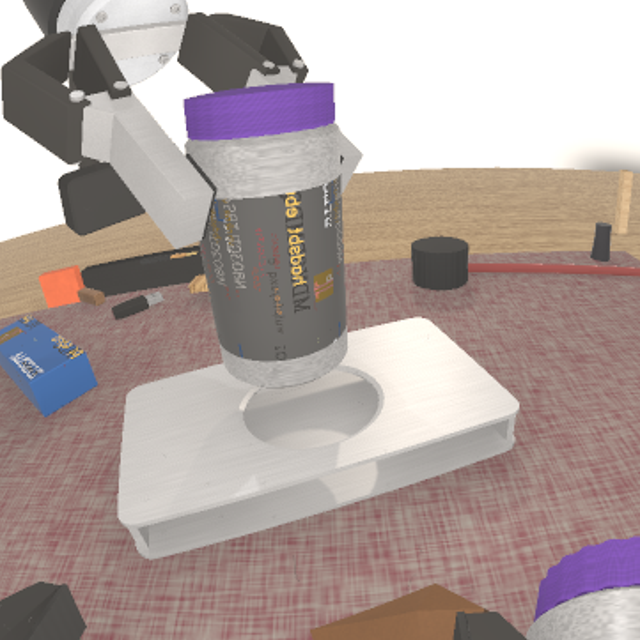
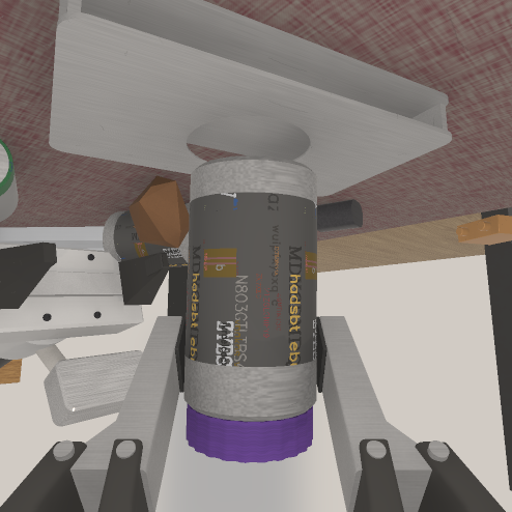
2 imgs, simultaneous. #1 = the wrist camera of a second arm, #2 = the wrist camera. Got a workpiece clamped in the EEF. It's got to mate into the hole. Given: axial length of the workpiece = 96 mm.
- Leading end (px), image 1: (285, 352)
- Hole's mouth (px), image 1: (310, 402)
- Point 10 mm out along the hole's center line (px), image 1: (306, 379)
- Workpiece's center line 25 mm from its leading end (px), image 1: (277, 293)
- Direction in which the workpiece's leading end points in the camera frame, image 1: [0.00, 0.78, 0.63]
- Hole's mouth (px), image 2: (248, 149)
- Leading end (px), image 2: (253, 174)
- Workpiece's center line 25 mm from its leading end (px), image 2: (252, 239)
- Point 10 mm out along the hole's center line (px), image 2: (248, 171)
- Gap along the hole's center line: 16.0 mm
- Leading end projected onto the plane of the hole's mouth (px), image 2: (253, 134)
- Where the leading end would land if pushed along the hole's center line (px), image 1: (292, 387)

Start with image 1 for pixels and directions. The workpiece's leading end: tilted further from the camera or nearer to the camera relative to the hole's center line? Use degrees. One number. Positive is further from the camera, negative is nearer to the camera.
5

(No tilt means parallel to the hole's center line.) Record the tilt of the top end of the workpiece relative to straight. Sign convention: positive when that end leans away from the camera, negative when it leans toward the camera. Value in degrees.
-5°

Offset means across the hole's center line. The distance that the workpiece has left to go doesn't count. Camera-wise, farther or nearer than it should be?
Farther

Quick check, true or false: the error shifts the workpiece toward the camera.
False

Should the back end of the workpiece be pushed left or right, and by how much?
Left, 2°

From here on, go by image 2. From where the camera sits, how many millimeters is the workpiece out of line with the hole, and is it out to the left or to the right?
2.2 mm, to the right

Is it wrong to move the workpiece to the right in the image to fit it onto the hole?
Yes
